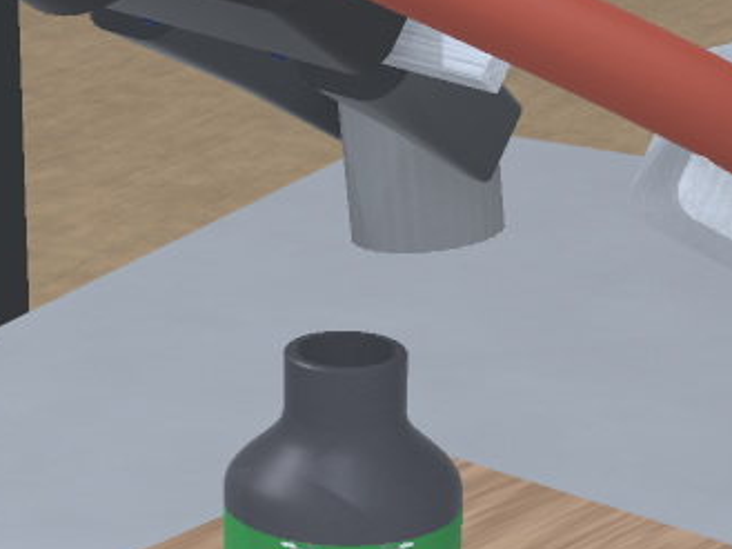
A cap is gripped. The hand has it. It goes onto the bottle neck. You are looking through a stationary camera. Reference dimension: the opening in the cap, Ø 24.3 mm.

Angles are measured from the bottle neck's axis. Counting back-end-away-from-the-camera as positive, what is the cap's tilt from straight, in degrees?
2 degrees
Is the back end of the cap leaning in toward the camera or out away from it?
away
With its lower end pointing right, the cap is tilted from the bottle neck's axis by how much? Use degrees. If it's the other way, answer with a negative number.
7
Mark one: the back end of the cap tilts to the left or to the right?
left
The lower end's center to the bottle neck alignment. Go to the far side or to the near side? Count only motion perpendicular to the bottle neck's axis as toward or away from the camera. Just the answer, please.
near side
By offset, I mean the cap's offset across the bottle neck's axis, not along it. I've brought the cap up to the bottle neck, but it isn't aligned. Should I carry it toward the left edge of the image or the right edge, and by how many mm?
The left edge, 15 mm
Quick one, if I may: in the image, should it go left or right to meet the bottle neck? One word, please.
left
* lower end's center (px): (427, 232)
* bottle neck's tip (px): (346, 350)
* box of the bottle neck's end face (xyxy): [286, 330, 405, 370]
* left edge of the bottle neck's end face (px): (286, 348)
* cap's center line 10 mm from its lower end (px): (423, 182)
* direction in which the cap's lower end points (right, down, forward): [0.09, 0.90, 0.42]
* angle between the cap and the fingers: 53 deg
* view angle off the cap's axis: 75 deg
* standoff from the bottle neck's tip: 12 mm
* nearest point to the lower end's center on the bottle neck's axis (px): (347, 289)
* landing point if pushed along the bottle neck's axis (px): (426, 289)
